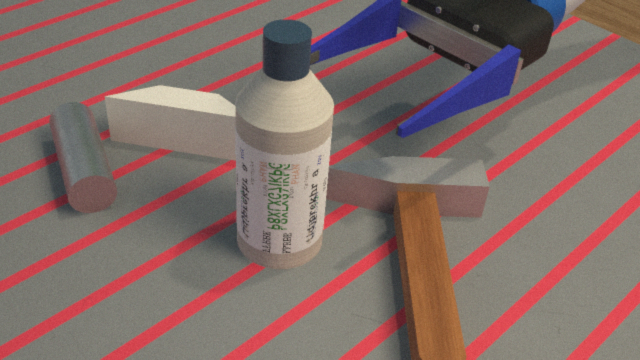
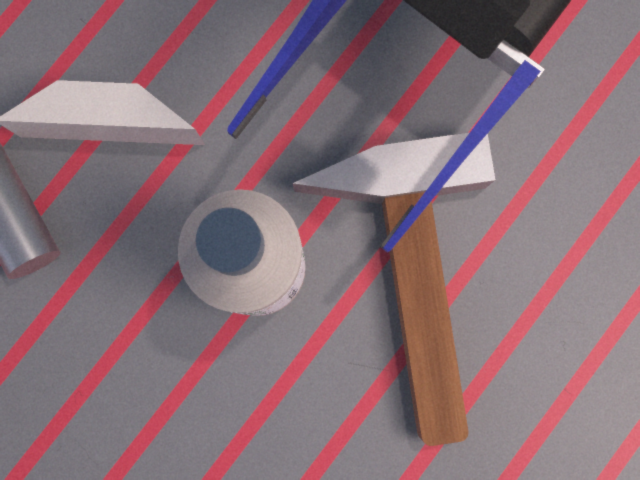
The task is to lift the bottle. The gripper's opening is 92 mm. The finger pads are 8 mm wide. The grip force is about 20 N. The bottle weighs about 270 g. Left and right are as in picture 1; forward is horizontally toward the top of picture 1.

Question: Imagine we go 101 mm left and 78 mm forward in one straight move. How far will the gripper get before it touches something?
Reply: All the way
